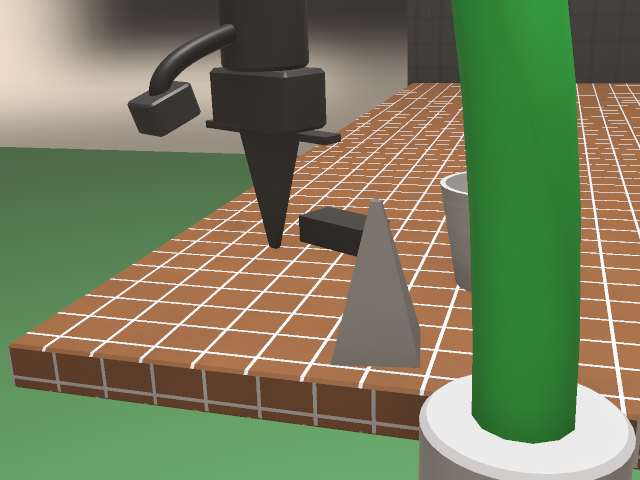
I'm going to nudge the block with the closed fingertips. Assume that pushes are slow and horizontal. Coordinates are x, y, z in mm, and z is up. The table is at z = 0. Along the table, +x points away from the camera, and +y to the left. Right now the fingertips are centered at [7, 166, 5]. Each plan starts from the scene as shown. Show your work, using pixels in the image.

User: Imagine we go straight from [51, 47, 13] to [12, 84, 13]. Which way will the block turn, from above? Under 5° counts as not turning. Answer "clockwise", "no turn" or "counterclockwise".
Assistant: Center of mass: [343, 230]
Path: [418, 217] to [377, 232]
Looking along the push, its line passes 29 mm left of the center of mass.
Pushing on the left turns it clockwise.
Answer: clockwise

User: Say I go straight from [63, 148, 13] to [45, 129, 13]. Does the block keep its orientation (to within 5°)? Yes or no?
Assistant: Center of mass: [343, 230]
Path: [299, 218] to [321, 223]
Looking along the push, its line passes 1 mm left of the center of mass.
That leaves almost no lever to turn it.
Answer: Yes

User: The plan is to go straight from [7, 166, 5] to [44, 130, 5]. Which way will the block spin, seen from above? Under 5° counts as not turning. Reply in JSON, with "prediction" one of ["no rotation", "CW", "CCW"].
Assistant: Center of mass: [343, 230]
Path: [274, 247] to [320, 232]
Looking along the push, its line passes 26 mm left of the center of mass.
Pushing on the left turns it clockwise.
Answer: {"prediction": "CW"}

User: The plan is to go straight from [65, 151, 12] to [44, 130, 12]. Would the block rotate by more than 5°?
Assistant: Center of mass: [343, 230]
Path: [295, 218] to [320, 224]
The line of the push goes through the center of mass.
That leaves almost no lever to turn it.
Answer: No

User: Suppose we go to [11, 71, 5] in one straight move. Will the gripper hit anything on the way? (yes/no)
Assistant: Path of the gripper's tip: [274, 247] to [394, 242]
Height above the table: 5 mm to 5 mm
After 45 mm, a finger hits the block at [325, 221].
Answer: yes

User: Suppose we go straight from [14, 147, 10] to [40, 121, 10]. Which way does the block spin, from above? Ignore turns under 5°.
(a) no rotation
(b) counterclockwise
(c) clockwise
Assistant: Center of mass: [343, 230]
Path: [299, 238] to [331, 227]
Looking along the push, its line passes 17 mm left of the center of mass.
Pushing on the left turns it clockwise.
Answer: c
